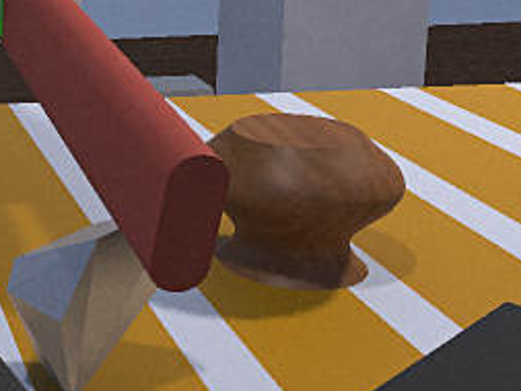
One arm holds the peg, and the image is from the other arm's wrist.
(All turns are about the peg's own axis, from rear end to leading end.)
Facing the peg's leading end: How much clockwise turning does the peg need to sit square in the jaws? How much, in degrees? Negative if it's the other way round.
-6
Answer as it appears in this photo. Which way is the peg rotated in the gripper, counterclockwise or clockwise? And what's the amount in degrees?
clockwise, 6 deg
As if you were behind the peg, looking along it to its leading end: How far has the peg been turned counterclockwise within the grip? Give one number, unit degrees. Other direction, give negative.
6
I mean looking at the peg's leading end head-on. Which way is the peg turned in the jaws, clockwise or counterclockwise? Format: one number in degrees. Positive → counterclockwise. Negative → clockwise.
-6
